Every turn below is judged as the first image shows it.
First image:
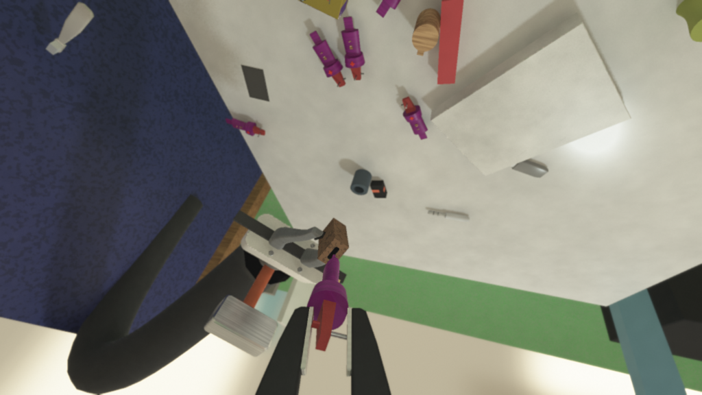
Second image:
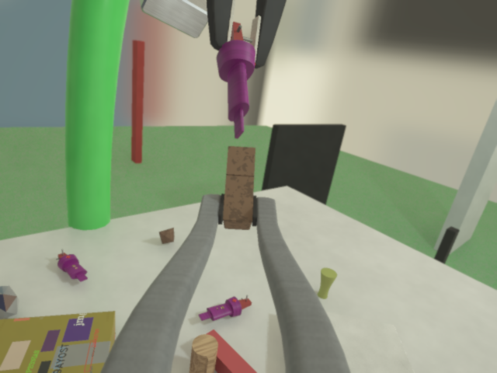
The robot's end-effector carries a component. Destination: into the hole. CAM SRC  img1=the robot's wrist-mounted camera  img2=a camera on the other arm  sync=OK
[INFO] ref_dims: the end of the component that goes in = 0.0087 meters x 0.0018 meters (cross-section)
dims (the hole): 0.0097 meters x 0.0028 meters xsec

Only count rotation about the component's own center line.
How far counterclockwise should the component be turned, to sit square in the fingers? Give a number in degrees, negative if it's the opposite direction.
15
